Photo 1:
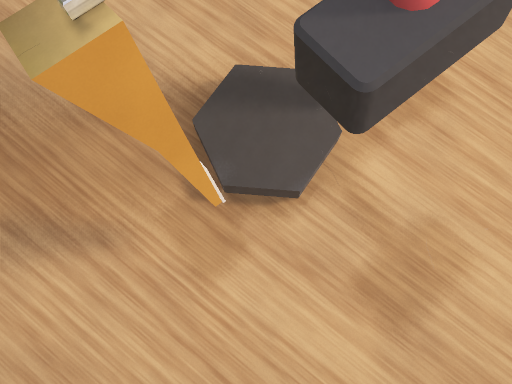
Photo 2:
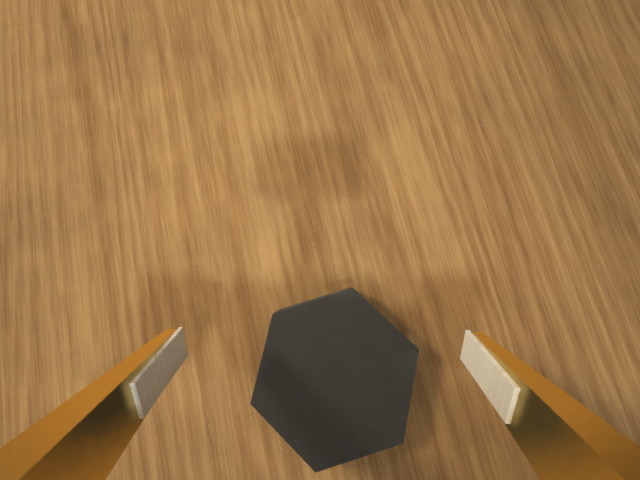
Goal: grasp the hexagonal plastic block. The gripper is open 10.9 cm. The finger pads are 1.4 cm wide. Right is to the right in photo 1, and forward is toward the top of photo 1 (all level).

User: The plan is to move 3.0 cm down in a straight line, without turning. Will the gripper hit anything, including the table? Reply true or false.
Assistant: false
